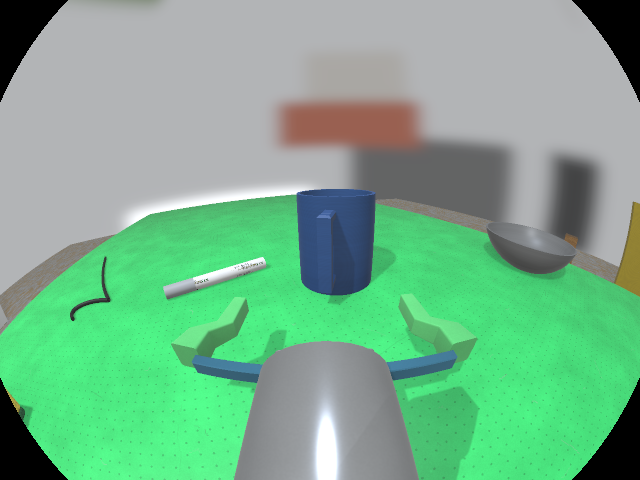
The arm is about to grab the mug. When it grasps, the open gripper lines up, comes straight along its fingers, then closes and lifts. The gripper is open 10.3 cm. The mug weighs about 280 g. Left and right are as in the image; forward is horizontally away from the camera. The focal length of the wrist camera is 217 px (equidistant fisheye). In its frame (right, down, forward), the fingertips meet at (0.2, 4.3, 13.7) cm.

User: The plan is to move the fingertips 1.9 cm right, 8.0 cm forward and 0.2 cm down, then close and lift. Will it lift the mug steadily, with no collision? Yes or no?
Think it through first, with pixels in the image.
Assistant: Open fingertips: (290, 260) and (391, 257)
Their height above the table: 4.3 cm
Way in: clear.
The fingers overlap it by 2.7 cm from their tips.
Width at the pads: 1.1 cm
Once gripped, the pads press on it head-on.
Weight: about 280 g
Center of mass: (335, 244)
The pads can hold that.
Answer: Yes
